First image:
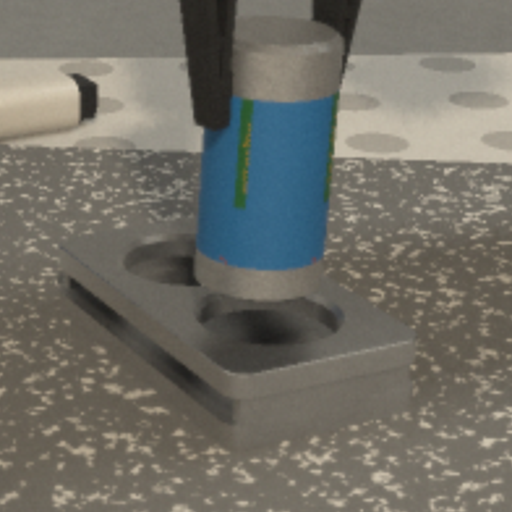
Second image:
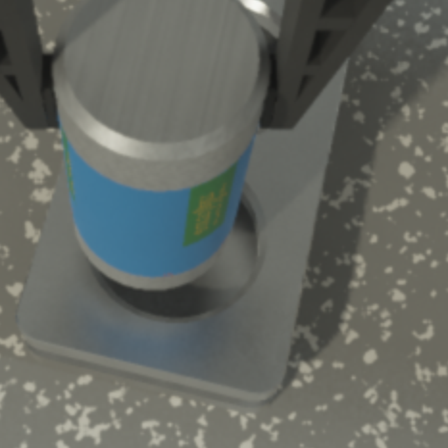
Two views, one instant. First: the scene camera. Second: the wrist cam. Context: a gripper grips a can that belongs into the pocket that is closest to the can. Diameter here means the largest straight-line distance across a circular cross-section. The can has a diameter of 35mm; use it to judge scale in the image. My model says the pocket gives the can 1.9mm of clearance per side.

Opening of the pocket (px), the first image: [268, 314]
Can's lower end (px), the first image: [257, 283]
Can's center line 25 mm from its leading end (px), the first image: [263, 197]
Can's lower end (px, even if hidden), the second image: [153, 216]
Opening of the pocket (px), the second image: [175, 234]
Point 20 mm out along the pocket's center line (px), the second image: [176, 201]
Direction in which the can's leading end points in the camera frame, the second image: [-0.03, 0.40, 0.92]
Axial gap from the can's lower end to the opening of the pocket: 10.6 mm
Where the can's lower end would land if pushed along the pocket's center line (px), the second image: [153, 232]
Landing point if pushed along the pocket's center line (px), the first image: [255, 318]

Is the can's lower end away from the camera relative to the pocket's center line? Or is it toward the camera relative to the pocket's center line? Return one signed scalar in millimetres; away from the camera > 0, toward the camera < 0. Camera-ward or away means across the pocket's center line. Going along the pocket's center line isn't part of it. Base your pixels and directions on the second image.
0.3

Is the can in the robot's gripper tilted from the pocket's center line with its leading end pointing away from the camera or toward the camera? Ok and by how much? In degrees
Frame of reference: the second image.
0°

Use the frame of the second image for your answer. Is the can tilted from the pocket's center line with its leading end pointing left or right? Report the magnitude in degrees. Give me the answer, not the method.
Left, 2°

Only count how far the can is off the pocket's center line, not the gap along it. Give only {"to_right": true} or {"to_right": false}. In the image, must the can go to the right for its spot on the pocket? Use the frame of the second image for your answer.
{"to_right": true}

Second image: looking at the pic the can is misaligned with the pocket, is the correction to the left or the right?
to the right

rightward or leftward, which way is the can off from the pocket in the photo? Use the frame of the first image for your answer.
leftward

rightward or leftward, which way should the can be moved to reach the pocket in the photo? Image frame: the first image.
rightward

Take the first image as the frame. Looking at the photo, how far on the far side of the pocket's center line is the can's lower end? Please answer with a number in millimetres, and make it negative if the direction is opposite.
-3.5
